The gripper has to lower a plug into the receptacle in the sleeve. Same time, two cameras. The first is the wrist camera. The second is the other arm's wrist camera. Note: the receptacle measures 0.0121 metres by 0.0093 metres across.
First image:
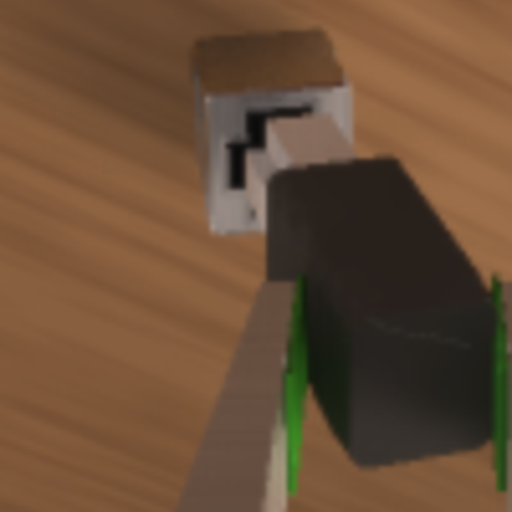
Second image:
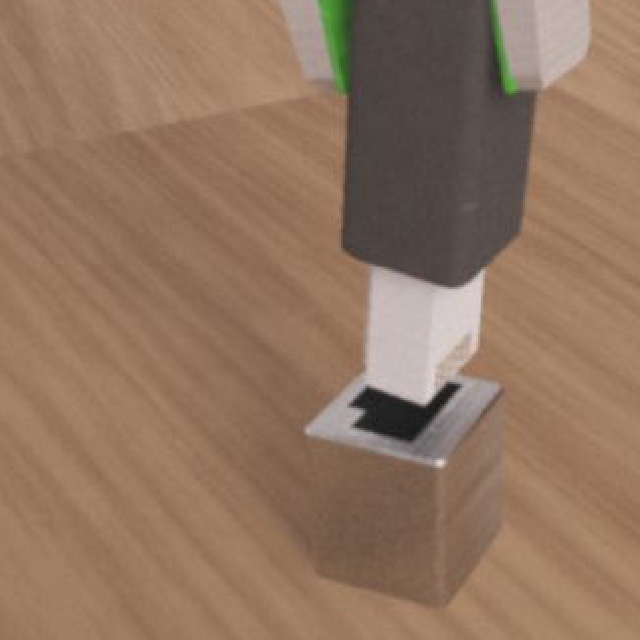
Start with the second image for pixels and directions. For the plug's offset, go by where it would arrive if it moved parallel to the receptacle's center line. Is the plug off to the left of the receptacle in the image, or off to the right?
It's off to the right.

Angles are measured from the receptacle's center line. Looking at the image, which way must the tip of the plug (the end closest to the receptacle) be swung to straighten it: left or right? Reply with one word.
right

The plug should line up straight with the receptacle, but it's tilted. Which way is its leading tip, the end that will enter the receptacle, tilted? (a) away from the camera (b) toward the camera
a

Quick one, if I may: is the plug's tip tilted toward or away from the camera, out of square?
Away
